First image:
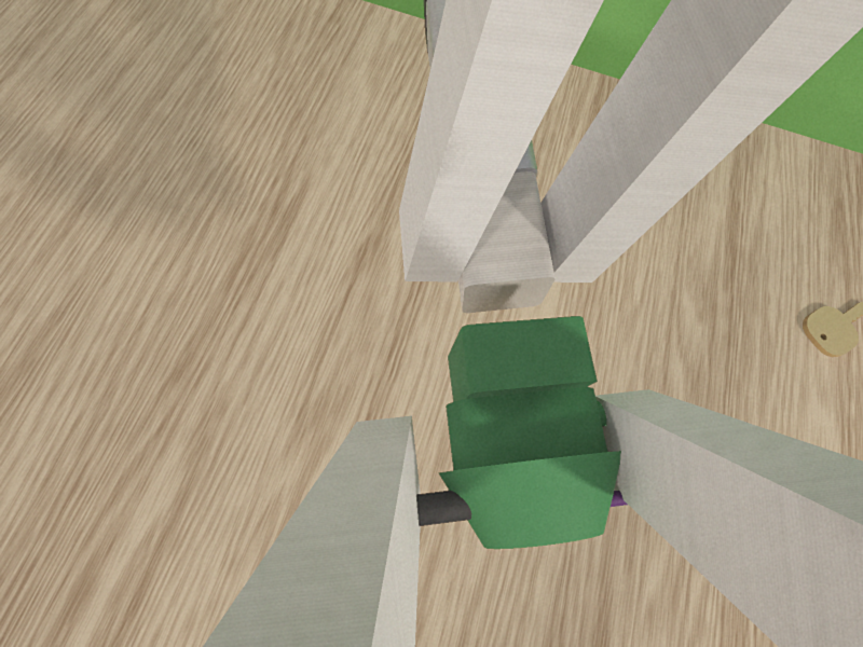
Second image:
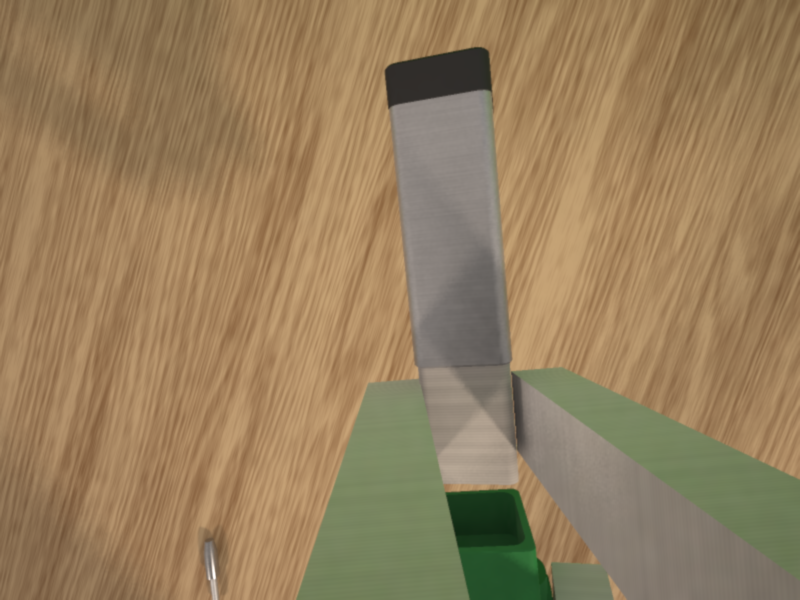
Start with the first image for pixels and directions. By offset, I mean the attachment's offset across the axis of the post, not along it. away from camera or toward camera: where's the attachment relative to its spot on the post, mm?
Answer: toward camera, 5.2 mm
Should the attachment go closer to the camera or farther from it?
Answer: Farther
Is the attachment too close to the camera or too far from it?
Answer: Too close
